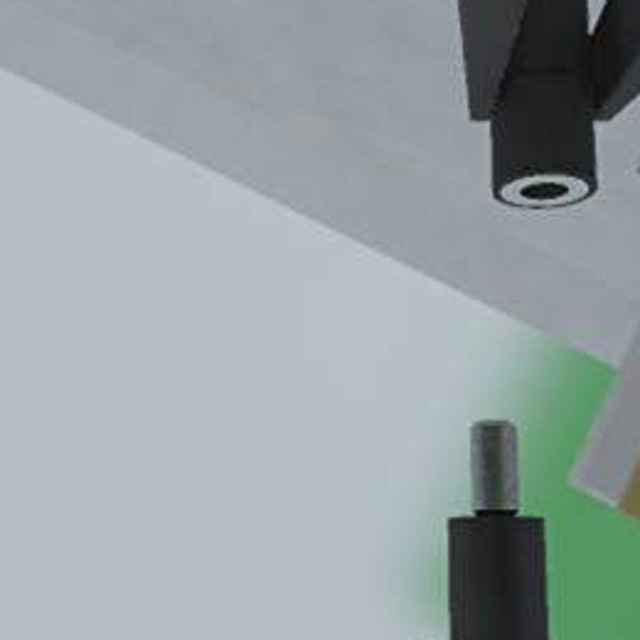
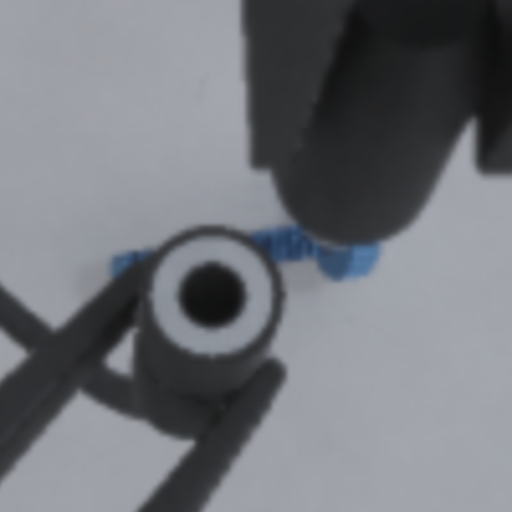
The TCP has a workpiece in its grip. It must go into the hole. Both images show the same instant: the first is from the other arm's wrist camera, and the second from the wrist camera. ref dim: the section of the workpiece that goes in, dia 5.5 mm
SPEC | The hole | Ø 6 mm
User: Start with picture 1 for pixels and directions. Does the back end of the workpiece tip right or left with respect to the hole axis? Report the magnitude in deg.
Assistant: 0°

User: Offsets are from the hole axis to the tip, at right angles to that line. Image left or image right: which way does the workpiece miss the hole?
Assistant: Image left

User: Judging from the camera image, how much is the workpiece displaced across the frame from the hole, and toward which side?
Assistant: 6.8 mm toward the left

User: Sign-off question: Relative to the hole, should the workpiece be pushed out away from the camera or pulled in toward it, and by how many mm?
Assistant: In toward the camera, 2.5 mm
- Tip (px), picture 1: (493, 421)
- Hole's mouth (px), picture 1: (544, 191)
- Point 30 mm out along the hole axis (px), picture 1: (553, 443)
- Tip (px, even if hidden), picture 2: (335, 214)
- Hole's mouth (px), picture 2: (212, 295)
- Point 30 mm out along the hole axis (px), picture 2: (239, 182)
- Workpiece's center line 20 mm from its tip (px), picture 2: (370, 121)
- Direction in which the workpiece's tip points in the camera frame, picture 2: [0.02, 0.13, 0.99]
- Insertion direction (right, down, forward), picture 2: [0.01, 0.14, 0.99]
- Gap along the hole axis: 27.1 mm
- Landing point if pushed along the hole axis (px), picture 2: (295, 312)
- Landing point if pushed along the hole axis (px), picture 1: (487, 200)
